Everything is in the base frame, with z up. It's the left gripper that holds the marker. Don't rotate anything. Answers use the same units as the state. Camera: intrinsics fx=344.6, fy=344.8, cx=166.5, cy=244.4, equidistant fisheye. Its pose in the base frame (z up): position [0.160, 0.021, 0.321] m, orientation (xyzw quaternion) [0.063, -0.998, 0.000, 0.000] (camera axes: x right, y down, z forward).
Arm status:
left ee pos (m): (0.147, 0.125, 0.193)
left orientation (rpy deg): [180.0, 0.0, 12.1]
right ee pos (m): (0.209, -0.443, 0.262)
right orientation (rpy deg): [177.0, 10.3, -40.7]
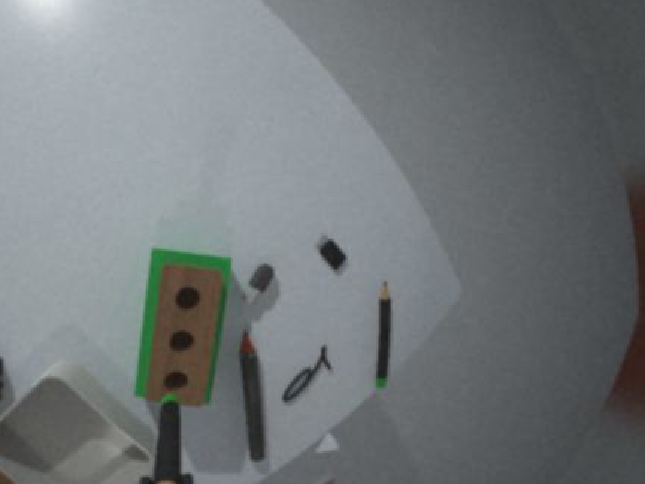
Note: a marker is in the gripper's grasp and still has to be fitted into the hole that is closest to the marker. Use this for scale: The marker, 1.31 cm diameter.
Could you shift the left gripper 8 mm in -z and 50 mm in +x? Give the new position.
(0.197, 0.125, 0.185)
